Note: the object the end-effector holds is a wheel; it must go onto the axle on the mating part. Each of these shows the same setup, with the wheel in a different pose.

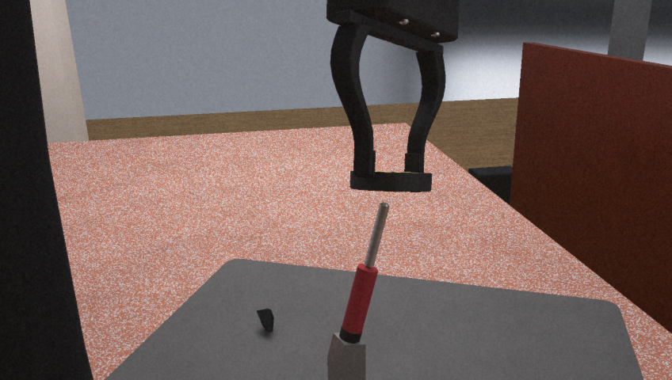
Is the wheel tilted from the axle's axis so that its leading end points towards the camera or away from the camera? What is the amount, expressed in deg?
7.3° towards

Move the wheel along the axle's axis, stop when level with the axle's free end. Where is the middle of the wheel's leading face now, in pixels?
(386, 203)

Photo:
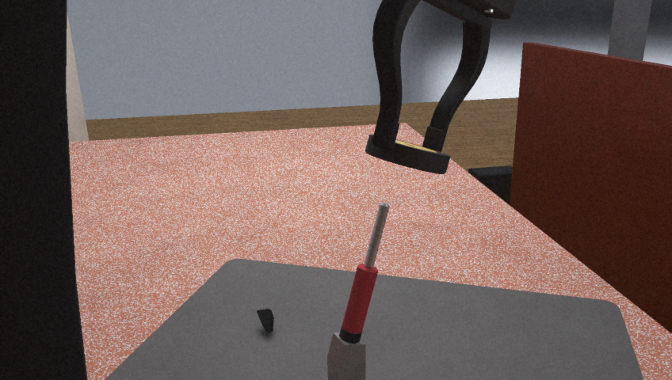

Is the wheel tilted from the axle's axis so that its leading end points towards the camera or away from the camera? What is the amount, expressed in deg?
2.1° towards

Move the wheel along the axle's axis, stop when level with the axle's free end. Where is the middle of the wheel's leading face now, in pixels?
(393, 206)

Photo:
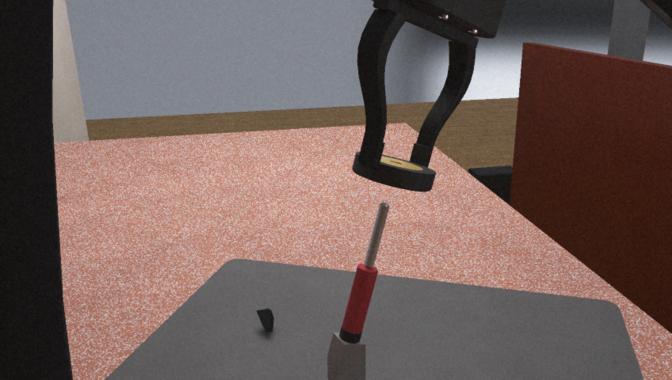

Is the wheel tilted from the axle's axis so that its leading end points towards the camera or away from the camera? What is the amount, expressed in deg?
0.0°

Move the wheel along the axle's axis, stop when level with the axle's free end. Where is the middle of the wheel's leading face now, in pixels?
(385, 203)

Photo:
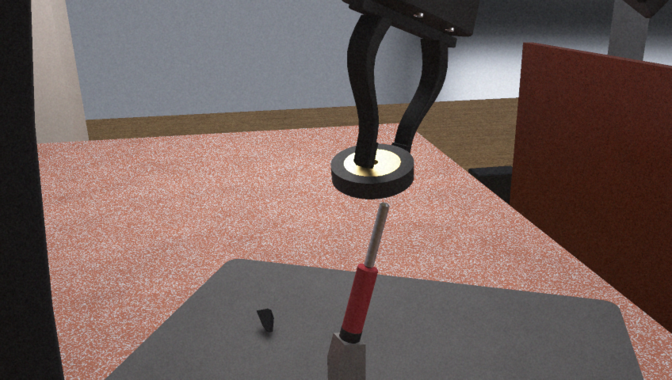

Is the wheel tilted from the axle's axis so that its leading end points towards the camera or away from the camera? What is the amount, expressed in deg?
22.5° away

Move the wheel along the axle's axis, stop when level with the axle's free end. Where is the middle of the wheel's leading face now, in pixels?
(367, 199)

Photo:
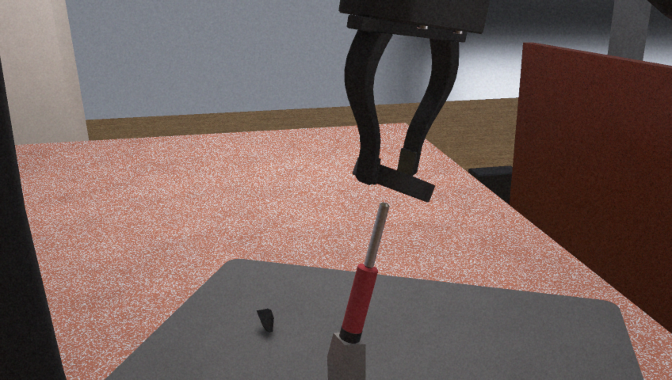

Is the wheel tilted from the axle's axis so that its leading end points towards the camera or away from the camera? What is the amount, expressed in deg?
9.4° towards

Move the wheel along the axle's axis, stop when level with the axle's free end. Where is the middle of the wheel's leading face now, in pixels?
(385, 204)

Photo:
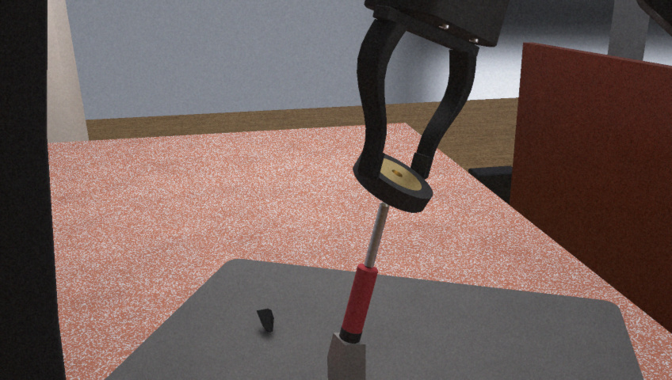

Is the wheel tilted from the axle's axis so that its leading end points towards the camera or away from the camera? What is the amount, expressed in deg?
10.9° away

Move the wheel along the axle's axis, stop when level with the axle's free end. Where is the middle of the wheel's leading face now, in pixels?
(383, 203)

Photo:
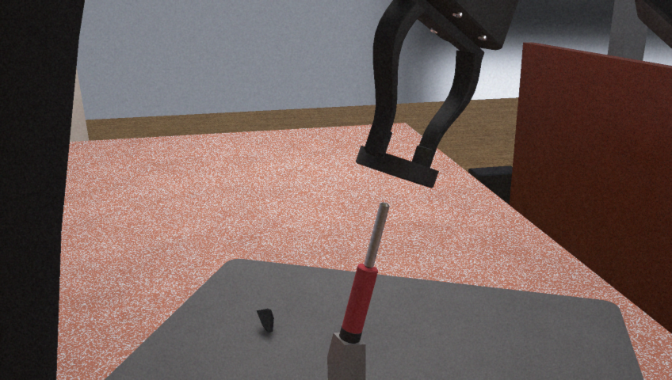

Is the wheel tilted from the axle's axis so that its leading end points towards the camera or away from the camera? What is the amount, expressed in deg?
7.5° towards

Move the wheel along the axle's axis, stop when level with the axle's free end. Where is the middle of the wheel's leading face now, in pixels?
(386, 203)

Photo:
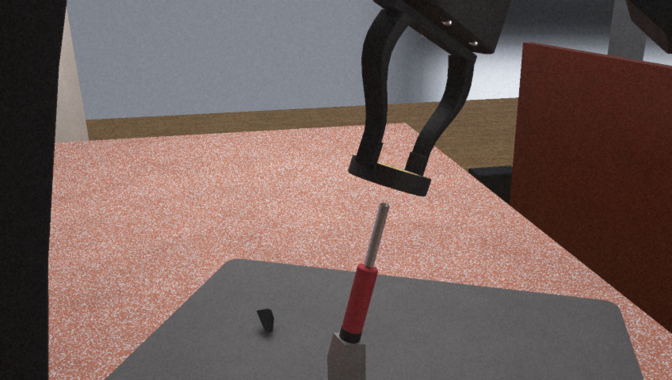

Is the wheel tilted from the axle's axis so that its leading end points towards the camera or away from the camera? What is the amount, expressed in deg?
6.0° towards

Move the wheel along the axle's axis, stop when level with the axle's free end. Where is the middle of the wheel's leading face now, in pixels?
(381, 202)
